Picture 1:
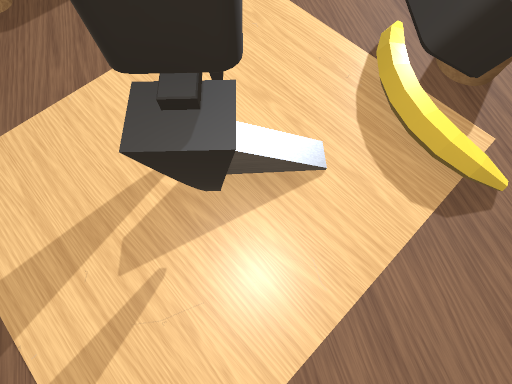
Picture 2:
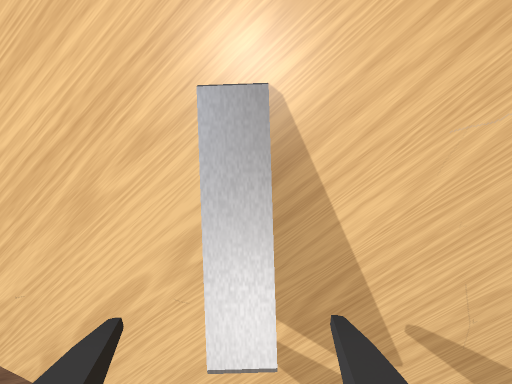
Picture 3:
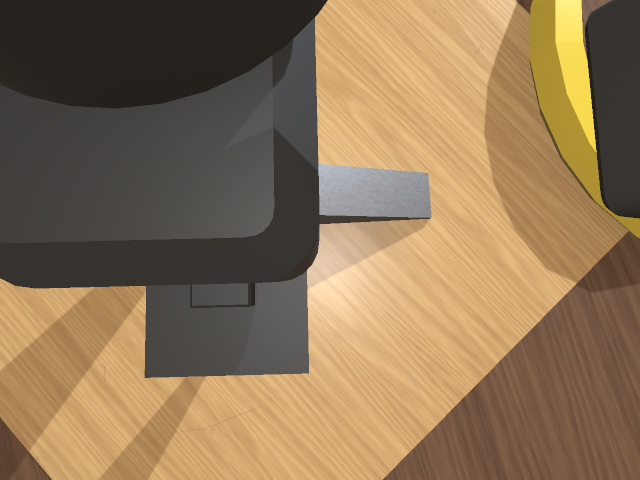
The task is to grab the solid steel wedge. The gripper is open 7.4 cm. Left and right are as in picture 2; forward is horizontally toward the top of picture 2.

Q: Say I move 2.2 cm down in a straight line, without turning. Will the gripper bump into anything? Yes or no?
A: No
